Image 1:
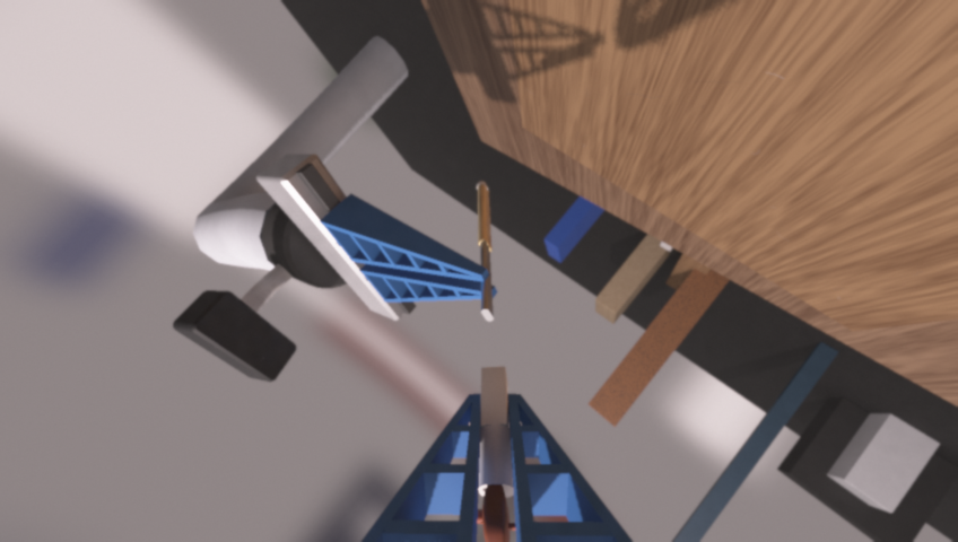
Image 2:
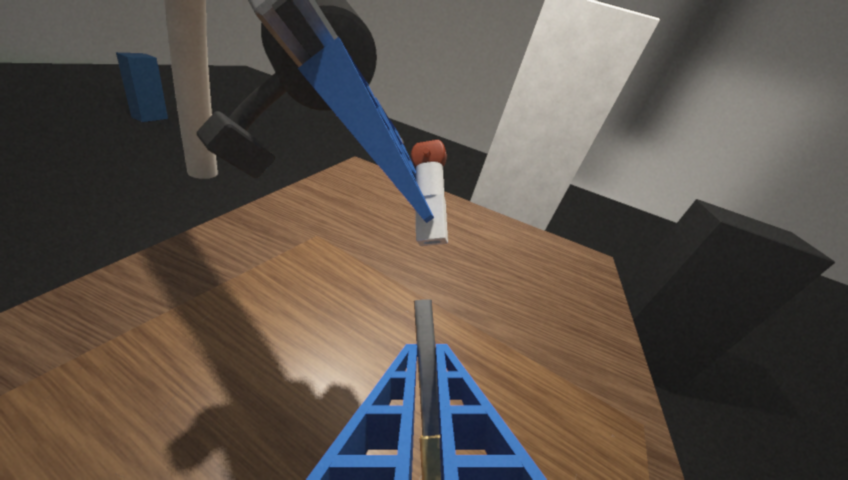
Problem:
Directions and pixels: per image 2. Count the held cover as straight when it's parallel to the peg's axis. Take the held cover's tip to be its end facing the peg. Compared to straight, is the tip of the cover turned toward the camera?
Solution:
No
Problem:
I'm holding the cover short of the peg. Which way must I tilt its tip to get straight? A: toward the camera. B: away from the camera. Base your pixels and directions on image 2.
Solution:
A
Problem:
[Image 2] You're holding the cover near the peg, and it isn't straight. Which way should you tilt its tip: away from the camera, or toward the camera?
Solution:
toward
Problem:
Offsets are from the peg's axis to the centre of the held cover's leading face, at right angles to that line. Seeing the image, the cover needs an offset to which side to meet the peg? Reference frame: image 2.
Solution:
The left
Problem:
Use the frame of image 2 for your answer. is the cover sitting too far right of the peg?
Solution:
yes
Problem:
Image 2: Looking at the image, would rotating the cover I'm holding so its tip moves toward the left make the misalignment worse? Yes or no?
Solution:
Yes
